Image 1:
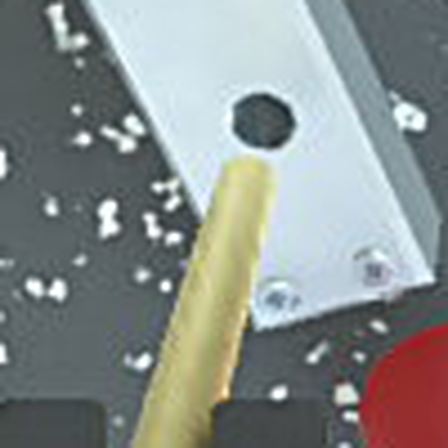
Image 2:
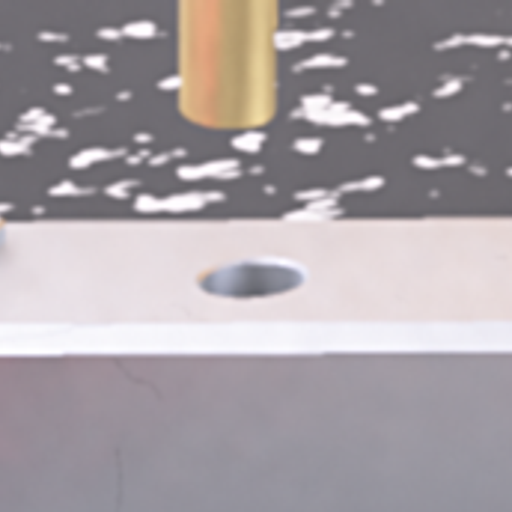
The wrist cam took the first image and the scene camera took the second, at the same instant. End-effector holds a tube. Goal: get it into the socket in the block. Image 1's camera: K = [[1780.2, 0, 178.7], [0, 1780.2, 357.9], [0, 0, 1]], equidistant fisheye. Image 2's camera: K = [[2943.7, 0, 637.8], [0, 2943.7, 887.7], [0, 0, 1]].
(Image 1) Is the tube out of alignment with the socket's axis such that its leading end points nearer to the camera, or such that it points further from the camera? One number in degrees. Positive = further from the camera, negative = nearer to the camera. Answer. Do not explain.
9
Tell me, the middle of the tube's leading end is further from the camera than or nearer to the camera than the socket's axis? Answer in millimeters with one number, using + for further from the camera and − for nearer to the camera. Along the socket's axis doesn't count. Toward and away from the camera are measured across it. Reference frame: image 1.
0.7
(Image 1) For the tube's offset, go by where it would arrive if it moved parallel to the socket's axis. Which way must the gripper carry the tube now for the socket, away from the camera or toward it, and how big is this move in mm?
Toward the camera, 0.7 mm.
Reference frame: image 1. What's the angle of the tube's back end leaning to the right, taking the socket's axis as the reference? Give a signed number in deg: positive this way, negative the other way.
0
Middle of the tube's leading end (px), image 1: [246, 182]
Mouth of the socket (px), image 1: [262, 123]
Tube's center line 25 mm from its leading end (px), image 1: [219, 279]
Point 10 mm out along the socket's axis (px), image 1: [249, 166]
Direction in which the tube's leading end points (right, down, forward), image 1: [0.14, -0.47, 0.87]
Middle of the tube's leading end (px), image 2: [227, 108]
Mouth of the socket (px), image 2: [252, 277]
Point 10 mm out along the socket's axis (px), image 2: [239, 141]
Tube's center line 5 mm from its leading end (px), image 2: [228, 40]
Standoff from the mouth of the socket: 12.3 mm
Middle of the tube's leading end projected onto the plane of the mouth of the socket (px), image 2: [243, 276]
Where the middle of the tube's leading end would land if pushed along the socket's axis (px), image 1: [262, 128]
